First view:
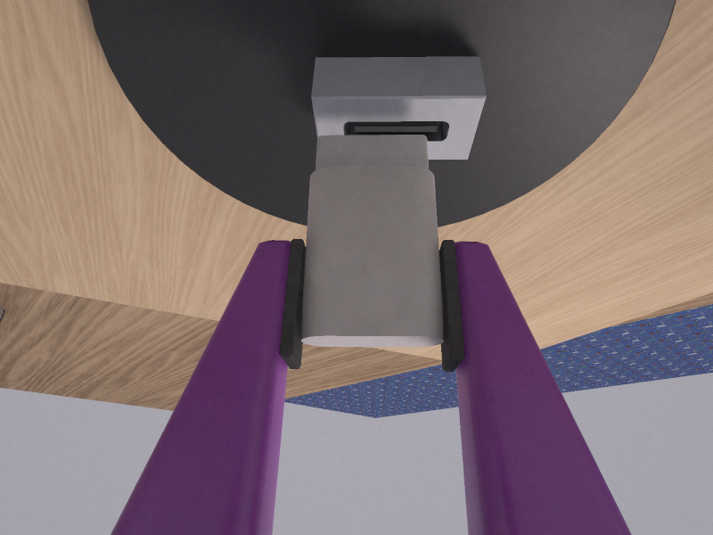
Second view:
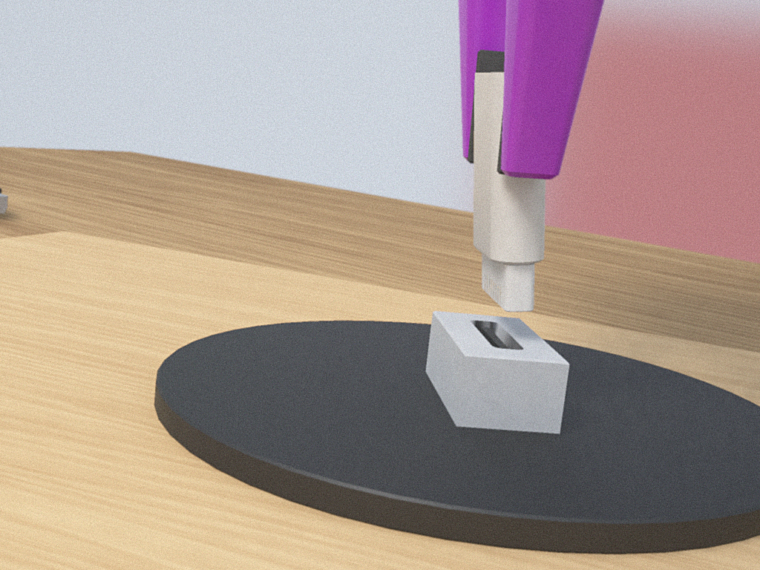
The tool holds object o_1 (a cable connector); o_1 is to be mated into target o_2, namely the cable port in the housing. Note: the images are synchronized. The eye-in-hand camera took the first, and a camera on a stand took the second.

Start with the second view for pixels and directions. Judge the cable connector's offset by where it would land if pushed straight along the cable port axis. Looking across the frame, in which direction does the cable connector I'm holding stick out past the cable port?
To the right.
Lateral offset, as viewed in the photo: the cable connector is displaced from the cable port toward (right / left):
Right
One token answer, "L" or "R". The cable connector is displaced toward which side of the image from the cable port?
R
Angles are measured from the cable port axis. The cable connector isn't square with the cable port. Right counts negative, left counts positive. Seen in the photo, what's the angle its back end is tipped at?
7°
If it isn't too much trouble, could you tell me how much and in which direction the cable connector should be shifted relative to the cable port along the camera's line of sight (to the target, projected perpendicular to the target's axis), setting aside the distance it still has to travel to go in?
6.1 mm toward the camera
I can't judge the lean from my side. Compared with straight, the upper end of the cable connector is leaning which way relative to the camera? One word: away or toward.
toward
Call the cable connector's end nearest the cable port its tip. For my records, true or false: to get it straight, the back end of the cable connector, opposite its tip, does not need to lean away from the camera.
False
